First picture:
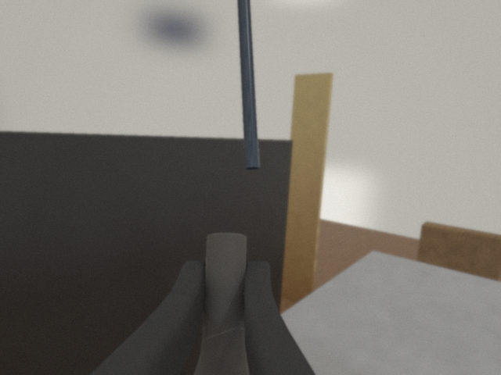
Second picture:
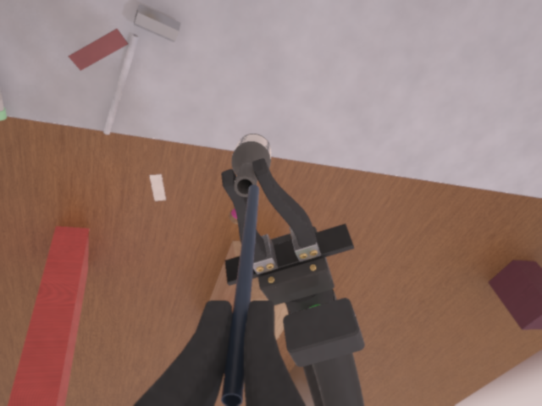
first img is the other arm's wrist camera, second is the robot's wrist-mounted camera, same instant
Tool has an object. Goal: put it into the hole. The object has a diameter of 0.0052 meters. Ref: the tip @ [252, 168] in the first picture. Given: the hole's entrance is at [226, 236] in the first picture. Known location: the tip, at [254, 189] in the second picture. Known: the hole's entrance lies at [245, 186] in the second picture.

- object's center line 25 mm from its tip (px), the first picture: [248, 102]
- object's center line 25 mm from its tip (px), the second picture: [251, 215]
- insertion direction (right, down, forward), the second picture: [0.01, -0.34, 0.94]
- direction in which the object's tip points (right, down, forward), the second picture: [0.01, -0.49, 0.87]
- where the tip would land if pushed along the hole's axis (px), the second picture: [256, 175]
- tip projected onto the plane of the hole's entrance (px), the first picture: [251, 238]
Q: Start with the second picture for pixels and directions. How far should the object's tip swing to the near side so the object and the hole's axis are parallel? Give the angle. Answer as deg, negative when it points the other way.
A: -9.0
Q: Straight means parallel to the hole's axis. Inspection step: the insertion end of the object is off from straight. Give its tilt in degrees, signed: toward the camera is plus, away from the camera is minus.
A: 9.0°
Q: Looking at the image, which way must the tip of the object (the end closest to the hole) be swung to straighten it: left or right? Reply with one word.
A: right
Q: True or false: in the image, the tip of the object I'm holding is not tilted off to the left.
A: False
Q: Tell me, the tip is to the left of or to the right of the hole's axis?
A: right
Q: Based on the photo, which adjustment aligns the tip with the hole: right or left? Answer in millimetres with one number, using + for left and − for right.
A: 4.9
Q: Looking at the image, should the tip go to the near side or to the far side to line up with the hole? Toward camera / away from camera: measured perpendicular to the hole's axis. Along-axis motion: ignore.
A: far side
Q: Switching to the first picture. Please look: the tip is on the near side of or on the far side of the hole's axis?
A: far side
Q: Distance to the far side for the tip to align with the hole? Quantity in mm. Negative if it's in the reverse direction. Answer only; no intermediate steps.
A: -3.7
